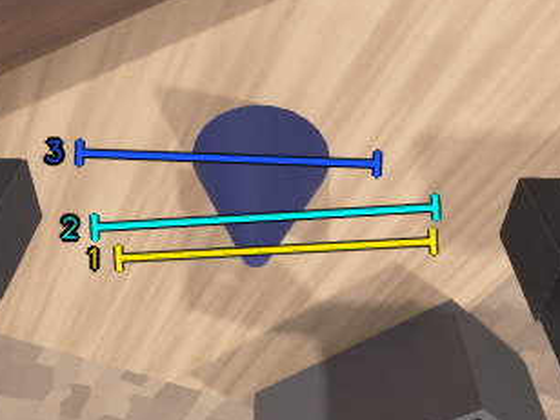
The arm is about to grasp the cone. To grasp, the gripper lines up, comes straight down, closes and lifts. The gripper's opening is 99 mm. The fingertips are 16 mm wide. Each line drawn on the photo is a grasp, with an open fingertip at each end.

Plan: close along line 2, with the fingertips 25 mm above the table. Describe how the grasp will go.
It's held firmly, and lifts cleanly.
